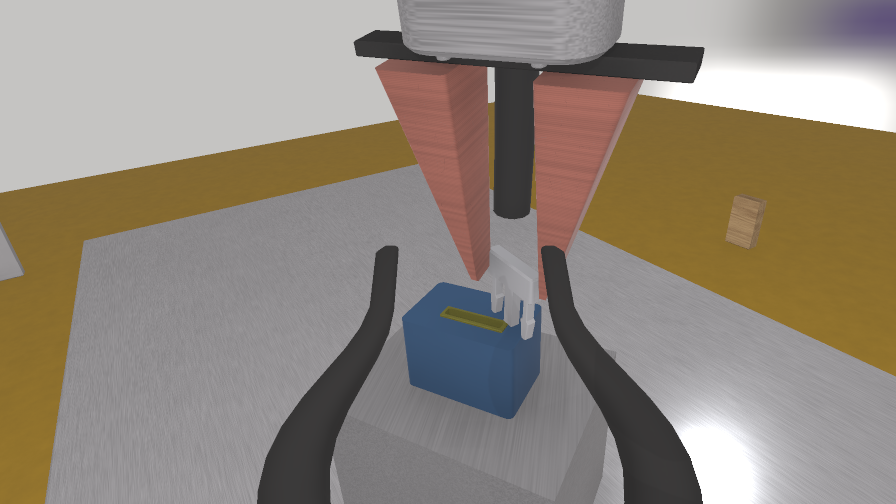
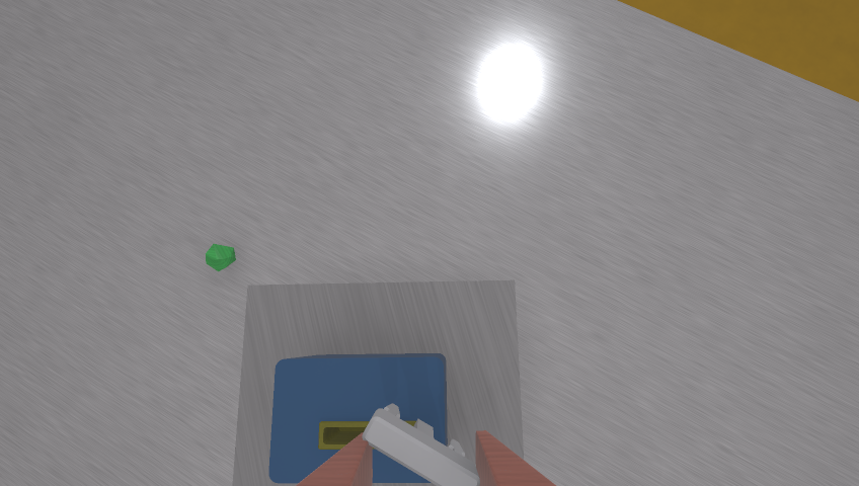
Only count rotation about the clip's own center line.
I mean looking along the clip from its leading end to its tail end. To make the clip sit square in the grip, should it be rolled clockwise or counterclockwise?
clockwise
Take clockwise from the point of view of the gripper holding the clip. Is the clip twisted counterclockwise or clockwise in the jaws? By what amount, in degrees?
clockwise, 30°
